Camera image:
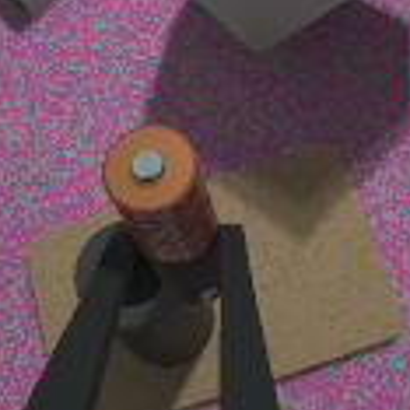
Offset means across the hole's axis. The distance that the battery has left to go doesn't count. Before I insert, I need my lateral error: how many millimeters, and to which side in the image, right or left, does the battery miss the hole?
16 mm, right

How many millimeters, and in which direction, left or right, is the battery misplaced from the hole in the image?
16 mm, right

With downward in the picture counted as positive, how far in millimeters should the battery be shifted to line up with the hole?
-2 mm

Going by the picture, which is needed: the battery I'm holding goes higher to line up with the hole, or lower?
higher
